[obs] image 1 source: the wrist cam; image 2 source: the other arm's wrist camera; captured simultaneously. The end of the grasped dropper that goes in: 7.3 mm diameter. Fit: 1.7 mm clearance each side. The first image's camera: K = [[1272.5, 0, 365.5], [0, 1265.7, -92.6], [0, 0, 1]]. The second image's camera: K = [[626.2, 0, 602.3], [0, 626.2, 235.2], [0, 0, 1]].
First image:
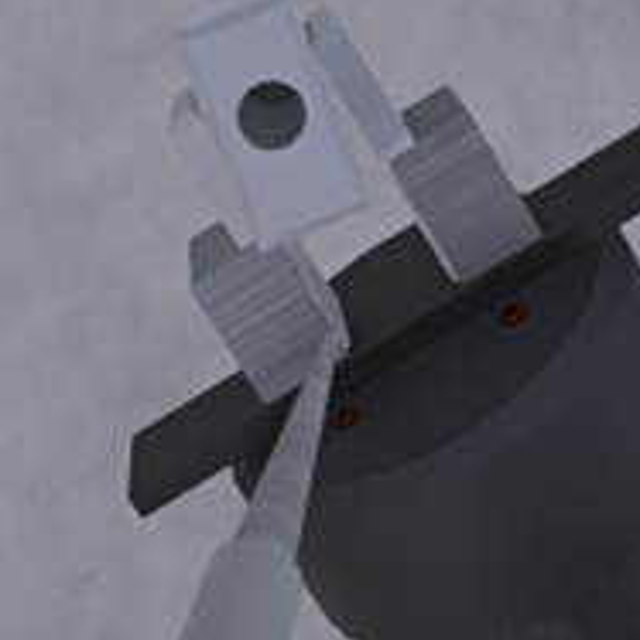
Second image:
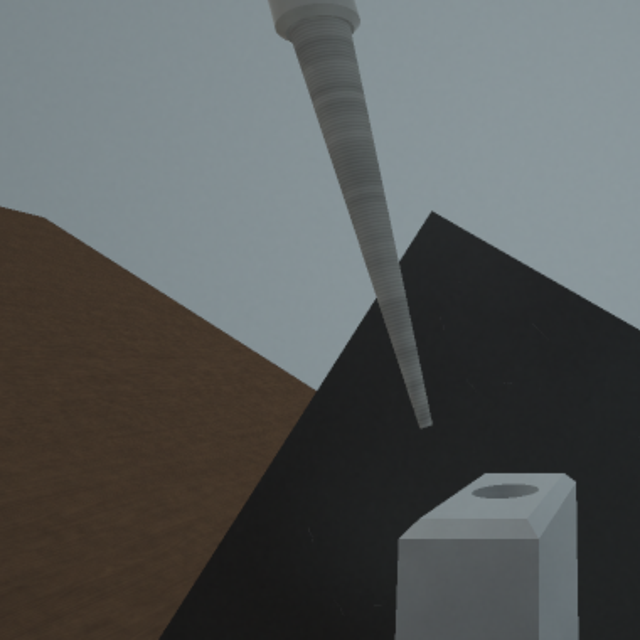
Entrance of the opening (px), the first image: (272, 115)
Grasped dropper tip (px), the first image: (334, 329)
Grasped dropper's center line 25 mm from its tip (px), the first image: (302, 430)
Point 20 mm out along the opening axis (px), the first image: (272, 136)
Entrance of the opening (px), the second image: (505, 490)
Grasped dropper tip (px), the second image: (426, 426)
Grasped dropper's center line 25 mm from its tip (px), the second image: (372, 226)
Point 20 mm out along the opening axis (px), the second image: (506, 364)
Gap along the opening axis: 13.4 mm
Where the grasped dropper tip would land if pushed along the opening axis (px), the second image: (422, 547)
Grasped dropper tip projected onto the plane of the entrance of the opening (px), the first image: (330, 302)
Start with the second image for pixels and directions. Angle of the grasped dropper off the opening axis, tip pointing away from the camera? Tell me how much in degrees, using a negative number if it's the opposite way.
1.2
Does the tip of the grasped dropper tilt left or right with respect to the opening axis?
Right
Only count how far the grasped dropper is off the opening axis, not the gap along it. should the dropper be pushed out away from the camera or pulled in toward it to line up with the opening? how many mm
pushed out away from the camera, 27.8 mm
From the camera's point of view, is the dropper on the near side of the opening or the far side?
The near side.
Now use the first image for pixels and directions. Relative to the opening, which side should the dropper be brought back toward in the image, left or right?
Left
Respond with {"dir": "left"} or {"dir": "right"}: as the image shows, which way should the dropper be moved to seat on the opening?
{"dir": "left"}
